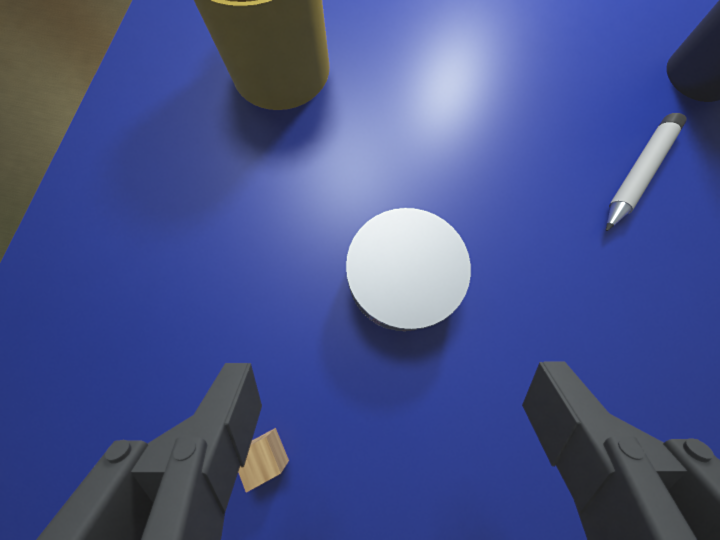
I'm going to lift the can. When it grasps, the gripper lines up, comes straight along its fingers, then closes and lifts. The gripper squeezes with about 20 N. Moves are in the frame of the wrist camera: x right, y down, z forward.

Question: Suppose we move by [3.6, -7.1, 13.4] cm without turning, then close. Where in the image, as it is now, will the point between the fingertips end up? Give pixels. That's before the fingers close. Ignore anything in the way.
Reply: [423, 223]

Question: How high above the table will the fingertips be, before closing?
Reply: 2.5 cm

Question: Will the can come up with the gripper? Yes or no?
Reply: No

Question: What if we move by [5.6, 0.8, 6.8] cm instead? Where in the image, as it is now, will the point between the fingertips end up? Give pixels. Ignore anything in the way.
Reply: [485, 354]
